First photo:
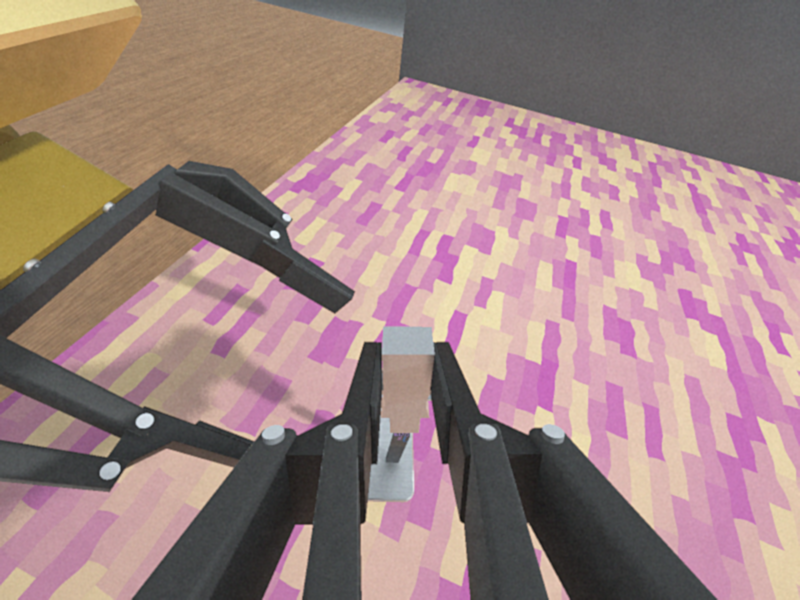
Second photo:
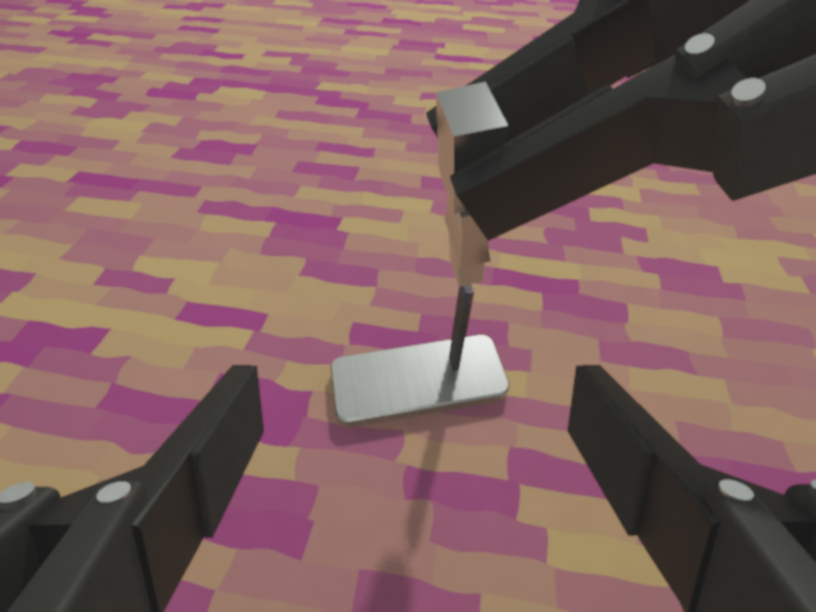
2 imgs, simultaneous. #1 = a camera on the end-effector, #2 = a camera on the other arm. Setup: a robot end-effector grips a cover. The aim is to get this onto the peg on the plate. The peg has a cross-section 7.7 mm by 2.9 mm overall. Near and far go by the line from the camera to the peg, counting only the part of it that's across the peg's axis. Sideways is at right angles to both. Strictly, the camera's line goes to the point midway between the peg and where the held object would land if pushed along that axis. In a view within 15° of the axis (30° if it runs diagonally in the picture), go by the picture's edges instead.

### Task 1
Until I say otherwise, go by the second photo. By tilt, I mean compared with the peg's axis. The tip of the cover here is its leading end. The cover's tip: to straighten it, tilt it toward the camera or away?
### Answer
Toward, by 8°.
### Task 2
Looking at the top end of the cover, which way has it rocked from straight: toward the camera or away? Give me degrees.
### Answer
Toward the camera, 8°
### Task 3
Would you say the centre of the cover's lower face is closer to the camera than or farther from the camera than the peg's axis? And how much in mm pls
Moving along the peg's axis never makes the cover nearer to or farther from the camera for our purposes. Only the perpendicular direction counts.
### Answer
Closer, 0.5 mm
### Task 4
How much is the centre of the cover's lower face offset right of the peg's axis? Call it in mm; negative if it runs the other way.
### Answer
-1.3
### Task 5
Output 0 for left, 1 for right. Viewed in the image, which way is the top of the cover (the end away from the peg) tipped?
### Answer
0
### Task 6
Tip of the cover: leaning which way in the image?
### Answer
Right
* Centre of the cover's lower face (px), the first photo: (404, 424)
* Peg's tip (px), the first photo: (402, 433)
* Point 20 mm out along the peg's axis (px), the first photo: (407, 418)
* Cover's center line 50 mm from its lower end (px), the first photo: (407, 358)
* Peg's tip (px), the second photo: (467, 284)
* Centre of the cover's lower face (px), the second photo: (465, 269)
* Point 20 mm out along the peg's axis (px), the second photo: (474, 241)
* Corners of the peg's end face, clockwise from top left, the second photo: (460, 277), (468, 276), (474, 292), (466, 293)
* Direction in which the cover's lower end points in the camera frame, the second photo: [0.09, 0.54, 0.84]
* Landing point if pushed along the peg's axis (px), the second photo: (463, 285)
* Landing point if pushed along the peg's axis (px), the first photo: (402, 430)
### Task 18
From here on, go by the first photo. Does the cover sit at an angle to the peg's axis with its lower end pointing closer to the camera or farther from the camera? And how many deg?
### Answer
Closer, 5 deg
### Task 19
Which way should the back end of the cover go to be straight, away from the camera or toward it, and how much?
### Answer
Toward the camera, 5 degrees.
